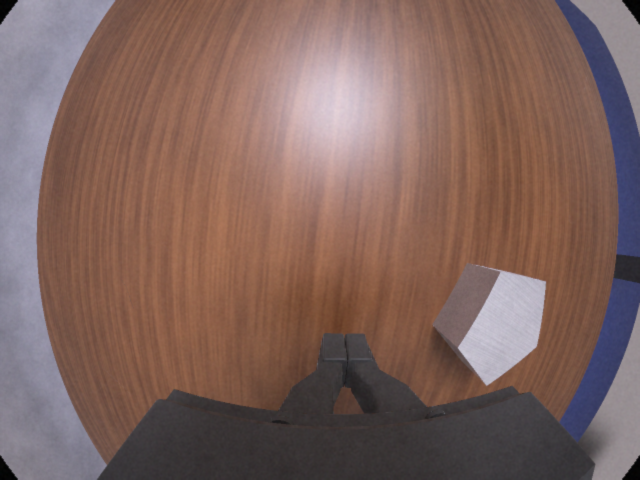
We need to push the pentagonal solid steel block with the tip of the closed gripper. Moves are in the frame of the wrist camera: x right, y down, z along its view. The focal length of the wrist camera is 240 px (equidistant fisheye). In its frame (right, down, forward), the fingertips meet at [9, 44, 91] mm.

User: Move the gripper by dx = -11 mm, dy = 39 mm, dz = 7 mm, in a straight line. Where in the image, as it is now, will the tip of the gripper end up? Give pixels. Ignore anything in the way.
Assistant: [317, 409]

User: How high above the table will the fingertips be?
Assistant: 8 mm

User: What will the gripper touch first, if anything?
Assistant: Nothing

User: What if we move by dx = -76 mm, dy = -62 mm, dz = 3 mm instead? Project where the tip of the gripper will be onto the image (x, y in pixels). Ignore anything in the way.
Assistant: [172, 200]

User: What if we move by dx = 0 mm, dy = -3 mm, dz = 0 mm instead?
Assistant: [343, 341]
